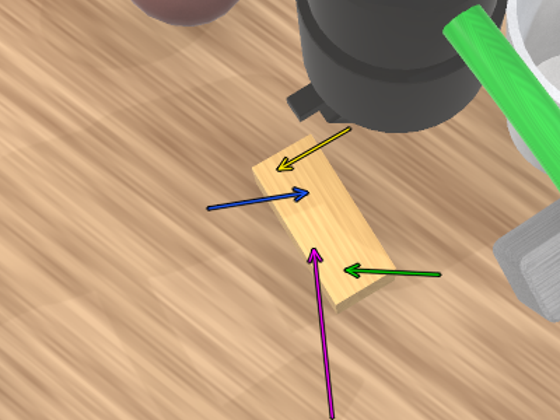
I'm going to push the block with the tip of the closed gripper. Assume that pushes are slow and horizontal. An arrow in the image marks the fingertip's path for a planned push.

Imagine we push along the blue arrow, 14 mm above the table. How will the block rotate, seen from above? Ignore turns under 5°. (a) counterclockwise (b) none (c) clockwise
c
